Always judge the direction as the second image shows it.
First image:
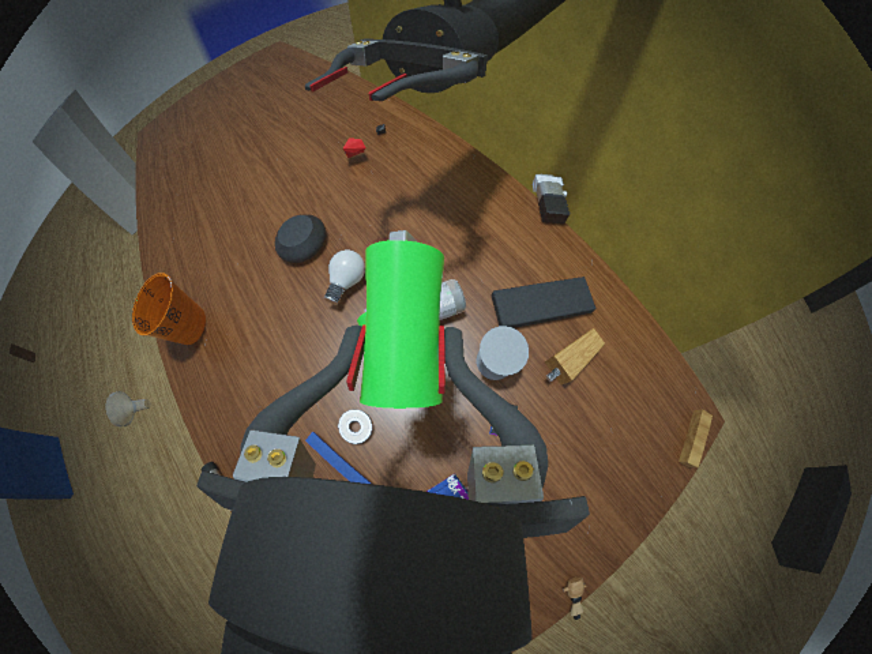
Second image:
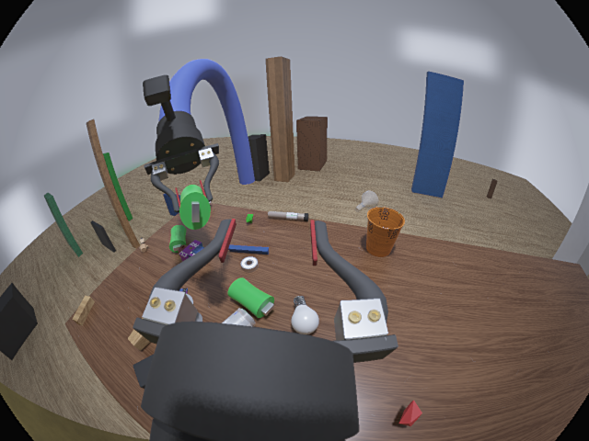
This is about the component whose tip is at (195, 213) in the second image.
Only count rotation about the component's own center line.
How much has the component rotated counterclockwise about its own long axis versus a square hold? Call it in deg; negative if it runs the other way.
-17.2

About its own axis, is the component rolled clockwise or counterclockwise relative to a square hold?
Clockwise
